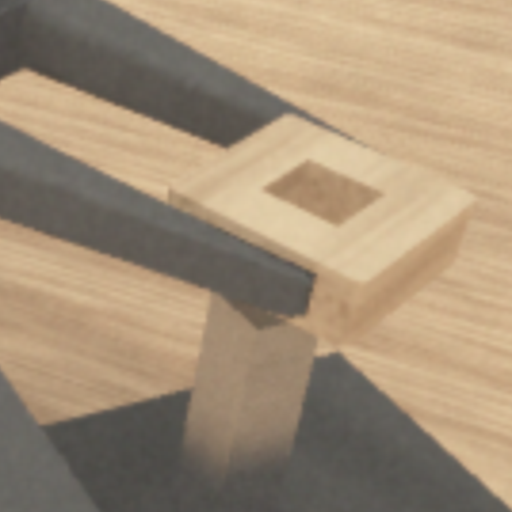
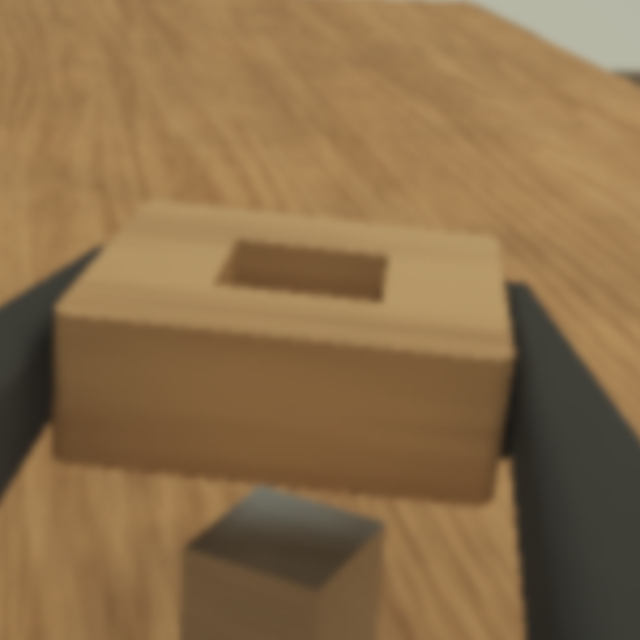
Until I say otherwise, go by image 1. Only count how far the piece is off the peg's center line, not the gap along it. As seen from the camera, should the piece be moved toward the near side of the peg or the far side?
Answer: far

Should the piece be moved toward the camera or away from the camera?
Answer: away from the camera

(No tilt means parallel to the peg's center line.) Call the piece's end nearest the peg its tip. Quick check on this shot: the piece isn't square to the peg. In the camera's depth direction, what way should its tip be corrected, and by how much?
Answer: Toward the camera, 1.9°

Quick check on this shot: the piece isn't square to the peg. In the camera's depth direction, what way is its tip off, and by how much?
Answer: Away from the camera, 1.9°

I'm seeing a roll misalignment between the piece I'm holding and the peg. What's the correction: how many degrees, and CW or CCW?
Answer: 22.4° CW

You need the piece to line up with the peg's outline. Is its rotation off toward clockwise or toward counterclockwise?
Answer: It's off toward counterclockwise.

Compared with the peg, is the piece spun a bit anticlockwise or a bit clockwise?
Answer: anticlockwise

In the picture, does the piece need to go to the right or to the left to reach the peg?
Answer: It needs to go to the left.

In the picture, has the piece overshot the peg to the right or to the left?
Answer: It has overshot to the right.
